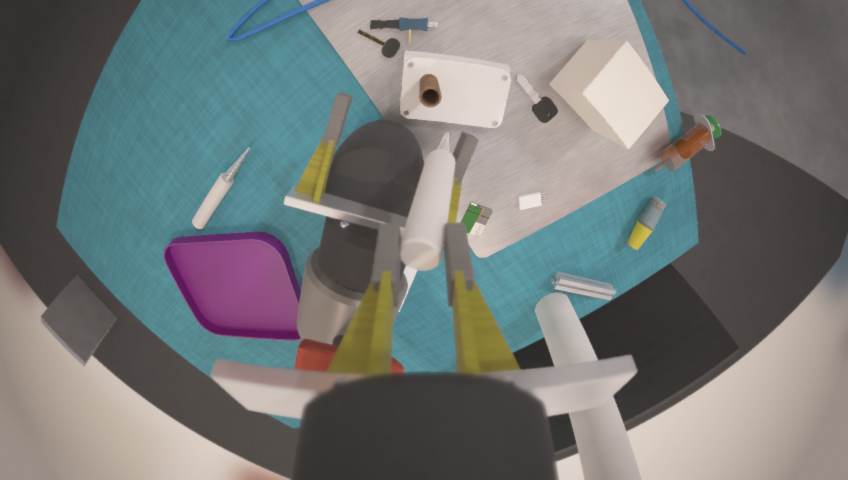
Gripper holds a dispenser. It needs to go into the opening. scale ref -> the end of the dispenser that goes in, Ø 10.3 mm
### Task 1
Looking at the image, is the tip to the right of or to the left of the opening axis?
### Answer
right
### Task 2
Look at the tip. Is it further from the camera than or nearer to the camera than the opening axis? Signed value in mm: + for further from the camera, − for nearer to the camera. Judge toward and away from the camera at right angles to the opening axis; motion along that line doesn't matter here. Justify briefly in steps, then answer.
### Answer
Tip at (447, 133), opening at (430, 97)
Gap along the axis ≈ 4.8 mm
Pushed straight in, it lands at (446, 130)
Its miss has a component of 36.0 px further from the camera
Scale that way ≈ 1.4 px/mm
Offset = 36.0 / 1.4 = 25.7 mm
Answer: 25.7
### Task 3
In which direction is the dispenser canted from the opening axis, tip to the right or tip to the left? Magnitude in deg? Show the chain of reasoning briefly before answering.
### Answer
Tip at (447, 133)
50 mm back along its center line: (439, 167)
If it were straight, that would be at (453, 167)
The difference has a component of 14.1 px to the left
At about 1.87 px/mm, that's 14.1 / 1.87 = 7.5 mm
Its rear end leans asin(7.5 / 50) = 9° that way, so its tip points to the right
Answer: 9° right
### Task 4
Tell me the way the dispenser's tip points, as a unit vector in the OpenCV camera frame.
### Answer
[0.14, -0.65, 0.75]
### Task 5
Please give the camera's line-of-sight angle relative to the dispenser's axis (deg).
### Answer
22
